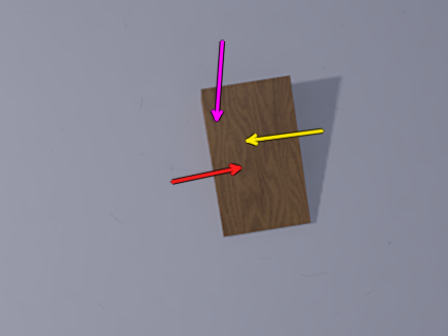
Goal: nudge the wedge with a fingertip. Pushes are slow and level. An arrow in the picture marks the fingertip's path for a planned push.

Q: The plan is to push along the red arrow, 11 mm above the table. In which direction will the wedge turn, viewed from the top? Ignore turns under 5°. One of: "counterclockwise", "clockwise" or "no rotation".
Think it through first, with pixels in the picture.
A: The push goes from [172, 181] to [239, 167].
In the picture, it goes mostly right.
The center of mass is at [252, 139].
The push's line passes below the center of mass.
Pushing right, below the center of mass, turns it counterclockwise.
Answer: counterclockwise
